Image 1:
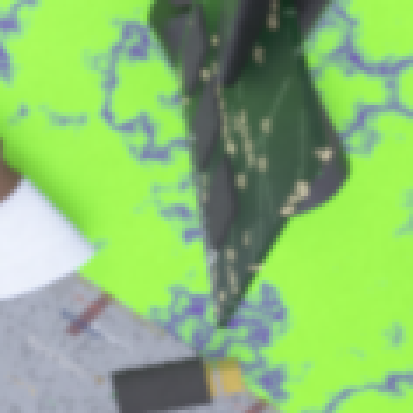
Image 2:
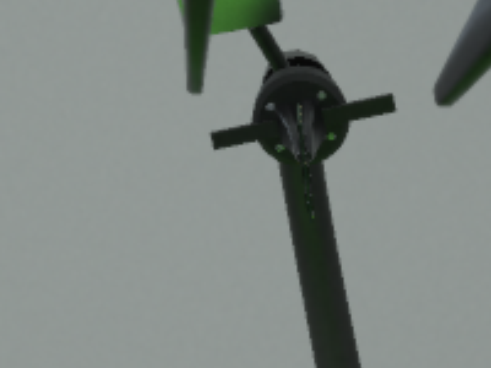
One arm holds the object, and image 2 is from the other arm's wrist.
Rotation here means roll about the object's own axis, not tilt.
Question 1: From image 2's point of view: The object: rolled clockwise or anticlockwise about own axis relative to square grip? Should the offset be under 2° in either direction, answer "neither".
Clockwise

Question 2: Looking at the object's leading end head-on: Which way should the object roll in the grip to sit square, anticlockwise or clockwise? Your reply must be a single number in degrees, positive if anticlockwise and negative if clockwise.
6

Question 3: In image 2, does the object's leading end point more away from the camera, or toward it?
Toward

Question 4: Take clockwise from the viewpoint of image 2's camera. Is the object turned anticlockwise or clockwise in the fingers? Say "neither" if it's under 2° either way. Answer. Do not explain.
Clockwise
